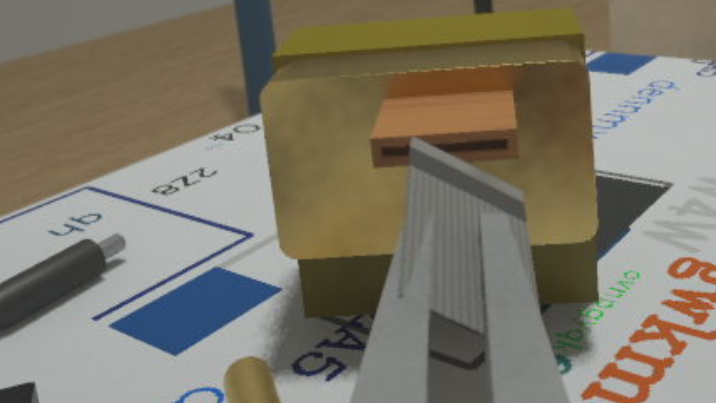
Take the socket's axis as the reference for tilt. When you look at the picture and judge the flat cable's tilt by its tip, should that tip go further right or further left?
The tip should go further right.

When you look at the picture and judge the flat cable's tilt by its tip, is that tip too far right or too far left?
The tip is too far left.

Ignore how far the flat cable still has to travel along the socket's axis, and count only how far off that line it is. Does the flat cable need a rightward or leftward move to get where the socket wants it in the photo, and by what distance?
Leftward, 4 mm

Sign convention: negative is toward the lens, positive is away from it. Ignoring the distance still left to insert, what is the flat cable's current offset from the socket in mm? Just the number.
-1

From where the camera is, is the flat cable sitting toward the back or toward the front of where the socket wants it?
front

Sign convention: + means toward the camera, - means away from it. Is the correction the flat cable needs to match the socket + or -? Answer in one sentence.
The correction is -.

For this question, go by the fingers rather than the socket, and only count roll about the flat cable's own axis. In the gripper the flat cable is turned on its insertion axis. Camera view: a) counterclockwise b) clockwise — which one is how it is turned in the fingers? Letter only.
b

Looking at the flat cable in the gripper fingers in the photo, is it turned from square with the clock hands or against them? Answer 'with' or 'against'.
with

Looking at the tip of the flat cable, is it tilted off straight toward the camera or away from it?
Toward

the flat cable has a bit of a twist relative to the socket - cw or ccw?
cw

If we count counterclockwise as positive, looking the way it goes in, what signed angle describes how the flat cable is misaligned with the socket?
-34.4°
